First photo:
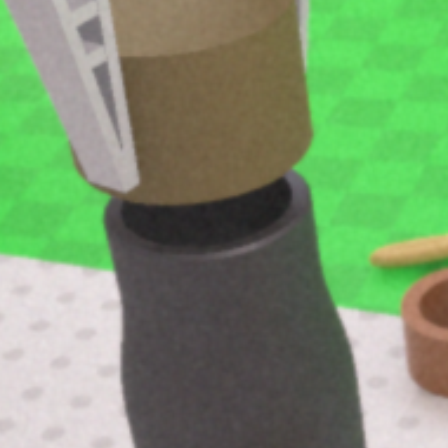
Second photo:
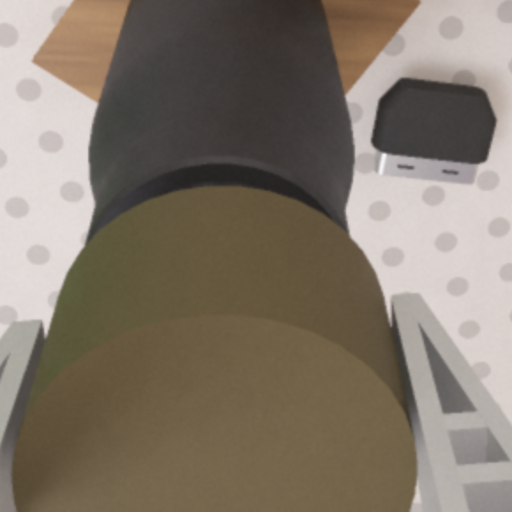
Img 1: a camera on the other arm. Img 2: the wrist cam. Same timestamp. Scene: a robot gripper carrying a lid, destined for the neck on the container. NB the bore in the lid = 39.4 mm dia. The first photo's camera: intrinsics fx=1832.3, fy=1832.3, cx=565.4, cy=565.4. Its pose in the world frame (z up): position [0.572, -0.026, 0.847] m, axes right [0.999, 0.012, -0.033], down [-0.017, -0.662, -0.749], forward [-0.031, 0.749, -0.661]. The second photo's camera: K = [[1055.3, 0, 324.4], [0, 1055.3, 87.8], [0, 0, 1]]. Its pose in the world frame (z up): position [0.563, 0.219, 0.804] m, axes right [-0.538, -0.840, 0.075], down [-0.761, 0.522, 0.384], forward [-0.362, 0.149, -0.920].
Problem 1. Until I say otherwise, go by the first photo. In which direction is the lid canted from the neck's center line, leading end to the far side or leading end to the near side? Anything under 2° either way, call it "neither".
neither
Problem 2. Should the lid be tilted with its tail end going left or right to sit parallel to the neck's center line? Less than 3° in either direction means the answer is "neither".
neither
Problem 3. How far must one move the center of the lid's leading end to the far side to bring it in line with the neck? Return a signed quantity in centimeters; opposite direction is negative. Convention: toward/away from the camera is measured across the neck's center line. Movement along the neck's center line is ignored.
0.05
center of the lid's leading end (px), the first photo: (194, 145)
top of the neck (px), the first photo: (207, 201)
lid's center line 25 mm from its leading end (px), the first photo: (169, 11)
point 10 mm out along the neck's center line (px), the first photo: (197, 152)
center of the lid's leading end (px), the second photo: (222, 330)
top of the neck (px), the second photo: (219, 281)
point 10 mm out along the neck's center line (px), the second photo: (218, 323)
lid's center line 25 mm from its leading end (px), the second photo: (218, 471)
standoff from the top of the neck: 1.17 cm
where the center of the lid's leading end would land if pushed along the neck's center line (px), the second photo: (224, 280)
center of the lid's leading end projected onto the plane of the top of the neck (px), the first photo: (205, 203)
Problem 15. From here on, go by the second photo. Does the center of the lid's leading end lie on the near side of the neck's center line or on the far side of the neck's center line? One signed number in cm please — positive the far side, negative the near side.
-0.01
